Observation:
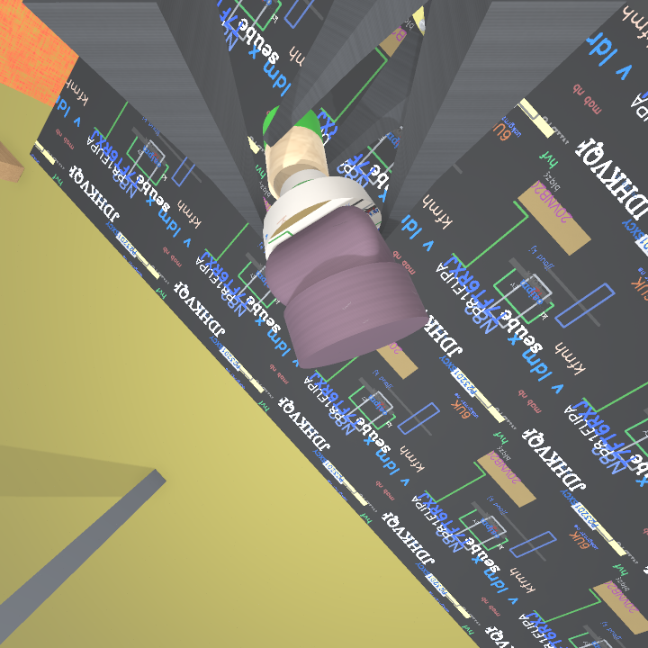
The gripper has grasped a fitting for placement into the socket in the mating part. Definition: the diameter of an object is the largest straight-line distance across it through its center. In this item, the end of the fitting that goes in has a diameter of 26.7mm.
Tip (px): (304, 189)
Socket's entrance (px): (299, 184)
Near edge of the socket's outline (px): (296, 164)
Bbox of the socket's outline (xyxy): [273, 163, 324, 202]
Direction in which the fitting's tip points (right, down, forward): [-0.32, -0.91, 0.27]
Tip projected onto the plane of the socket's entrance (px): (303, 180)
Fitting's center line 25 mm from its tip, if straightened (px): (310, 232)
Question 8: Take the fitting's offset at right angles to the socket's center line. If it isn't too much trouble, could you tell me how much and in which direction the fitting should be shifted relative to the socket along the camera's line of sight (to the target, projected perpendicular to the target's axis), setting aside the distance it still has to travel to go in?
3 mm away from the camera
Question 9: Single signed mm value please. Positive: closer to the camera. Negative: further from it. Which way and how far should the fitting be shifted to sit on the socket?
-3
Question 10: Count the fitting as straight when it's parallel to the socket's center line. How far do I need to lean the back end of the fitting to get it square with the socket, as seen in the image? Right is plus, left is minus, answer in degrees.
-11°
